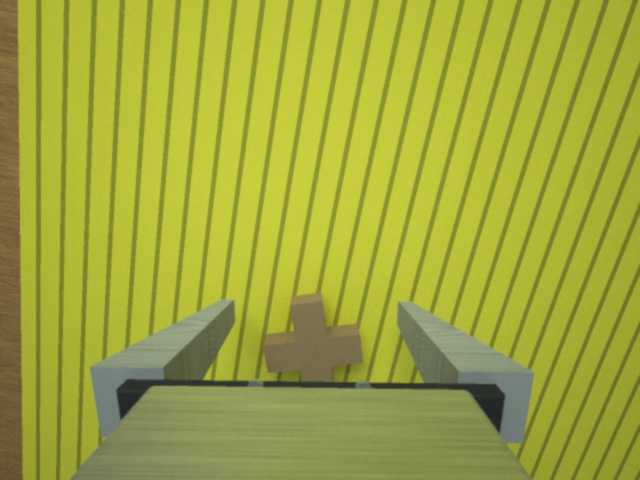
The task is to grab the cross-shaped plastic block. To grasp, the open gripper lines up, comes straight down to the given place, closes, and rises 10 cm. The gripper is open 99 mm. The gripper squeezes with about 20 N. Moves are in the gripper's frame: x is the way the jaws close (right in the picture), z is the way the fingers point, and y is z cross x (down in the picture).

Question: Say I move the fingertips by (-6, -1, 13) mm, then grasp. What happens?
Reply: It's held firmly, and lifts cleanly.

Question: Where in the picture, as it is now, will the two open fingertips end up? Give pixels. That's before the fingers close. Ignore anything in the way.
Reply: (231, 300) and (382, 301)
